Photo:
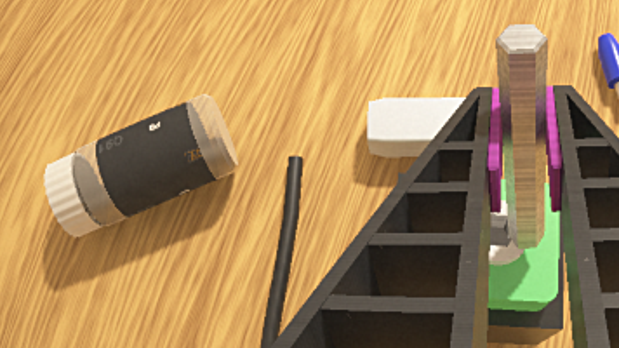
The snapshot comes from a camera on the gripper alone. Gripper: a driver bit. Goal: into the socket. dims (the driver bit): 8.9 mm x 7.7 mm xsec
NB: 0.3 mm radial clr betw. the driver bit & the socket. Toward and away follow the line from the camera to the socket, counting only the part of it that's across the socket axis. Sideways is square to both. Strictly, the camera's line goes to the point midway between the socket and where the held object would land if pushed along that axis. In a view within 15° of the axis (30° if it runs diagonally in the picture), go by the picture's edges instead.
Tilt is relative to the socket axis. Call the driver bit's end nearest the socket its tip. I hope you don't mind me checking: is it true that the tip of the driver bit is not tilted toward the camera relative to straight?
No
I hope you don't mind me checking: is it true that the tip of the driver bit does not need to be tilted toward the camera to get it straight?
Yes
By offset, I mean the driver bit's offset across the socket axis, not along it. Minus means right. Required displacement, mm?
7.0 mm
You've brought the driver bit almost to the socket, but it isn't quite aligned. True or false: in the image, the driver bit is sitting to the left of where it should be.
False
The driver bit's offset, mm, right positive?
7.0 mm
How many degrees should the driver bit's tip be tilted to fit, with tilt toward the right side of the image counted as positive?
-15°
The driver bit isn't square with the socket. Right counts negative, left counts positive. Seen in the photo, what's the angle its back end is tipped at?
15°
